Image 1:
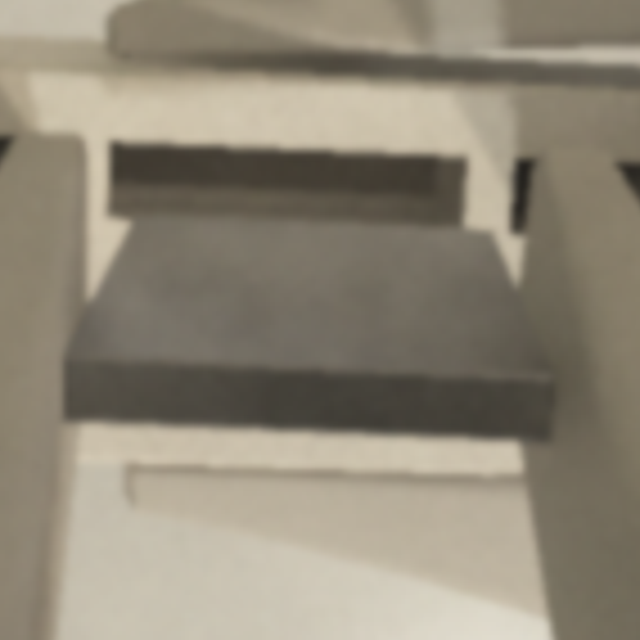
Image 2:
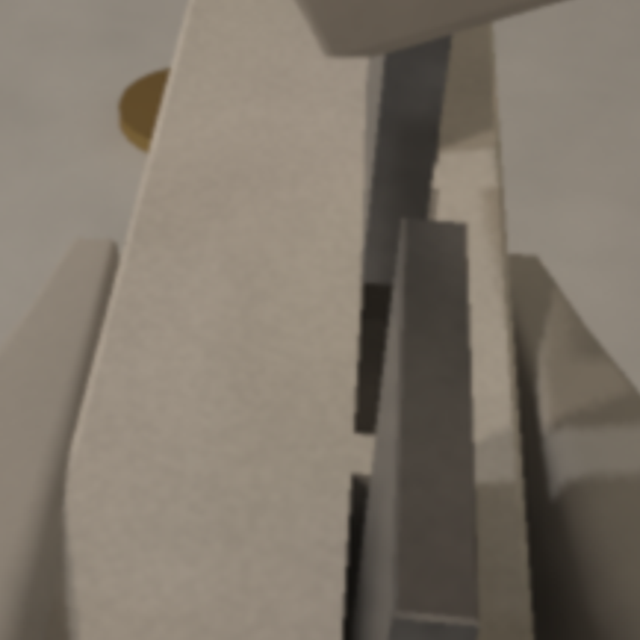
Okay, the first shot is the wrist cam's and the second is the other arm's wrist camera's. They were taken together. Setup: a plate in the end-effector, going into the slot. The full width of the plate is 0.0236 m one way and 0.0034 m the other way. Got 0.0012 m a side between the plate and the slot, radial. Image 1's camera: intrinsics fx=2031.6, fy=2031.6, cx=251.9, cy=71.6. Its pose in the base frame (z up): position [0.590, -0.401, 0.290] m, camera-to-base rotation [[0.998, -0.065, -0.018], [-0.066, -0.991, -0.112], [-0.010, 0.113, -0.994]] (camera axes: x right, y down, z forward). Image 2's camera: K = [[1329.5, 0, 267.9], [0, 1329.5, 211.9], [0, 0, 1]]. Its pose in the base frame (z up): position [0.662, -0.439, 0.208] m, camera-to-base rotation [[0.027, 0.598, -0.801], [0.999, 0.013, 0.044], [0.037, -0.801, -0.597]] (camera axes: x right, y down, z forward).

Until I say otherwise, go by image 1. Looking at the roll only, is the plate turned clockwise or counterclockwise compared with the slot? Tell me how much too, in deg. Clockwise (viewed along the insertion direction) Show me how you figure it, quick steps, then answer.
Across its tip, its midline runs from [134, 239] to [490, 253]
Matched to the slot, that would run from [134, 236] to [490, 257]
So it's rolled about 1° counterclockwise
Answer: counterclockwise, 1°
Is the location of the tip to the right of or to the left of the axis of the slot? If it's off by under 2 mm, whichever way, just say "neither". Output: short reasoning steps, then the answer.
Tip at [311, 246], slot at [287, 187]
Gap along the axis ≈ 11.9 mm
Pushed straight in, it lands at [298, 212]
Its miss has a component of 10.1 px right
Scale that way ≈ 13.85 px/mm
Offset = 10.1 / 13.85 = 0.7 mm
Answer: neither
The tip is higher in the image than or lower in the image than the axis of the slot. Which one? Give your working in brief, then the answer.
Tip at [311, 246], slot at [287, 187]
Gap along the axis ≈ 11.9 mm
Pushed straight in, it lands at [298, 212]
Its miss has a component of 25.6 px toward the bottom of the picture
Scale that way ≈ 13.68 px/mm
Offset = 25.6 / 13.68 = 1.9 mm
Answer: lower
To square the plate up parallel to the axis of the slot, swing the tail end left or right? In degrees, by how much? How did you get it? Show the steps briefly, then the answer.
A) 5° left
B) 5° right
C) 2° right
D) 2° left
Tip at [311, 246]
30 mm back along its center line: [307, 360]
If it were straight, that would be at [361, 366]
The difference has a component of 53.3 px left
At about 19.29 px/mm, that's 53.3 / 19.29 = 2.8 mm
Its tail end leans asin(2.8 / 30) = 5° that way, so its tip points right
Answer: B
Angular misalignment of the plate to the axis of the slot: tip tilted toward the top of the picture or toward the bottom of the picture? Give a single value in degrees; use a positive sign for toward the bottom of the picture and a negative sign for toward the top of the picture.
1
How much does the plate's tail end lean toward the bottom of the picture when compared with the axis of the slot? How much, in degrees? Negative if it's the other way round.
-1
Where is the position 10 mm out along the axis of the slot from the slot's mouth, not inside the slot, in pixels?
[298, 213]
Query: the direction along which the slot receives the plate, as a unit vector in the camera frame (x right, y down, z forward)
[-0.06, -0.12, 0.99]
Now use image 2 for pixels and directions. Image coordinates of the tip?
[389, 177]
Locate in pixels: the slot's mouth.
[400, 299]
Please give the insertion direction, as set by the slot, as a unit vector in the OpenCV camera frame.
[-0.03, 0.76, 0.65]
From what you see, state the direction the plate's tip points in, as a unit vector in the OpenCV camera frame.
[-0.04, 0.82, 0.58]
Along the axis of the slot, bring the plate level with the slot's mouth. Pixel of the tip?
[375, 305]
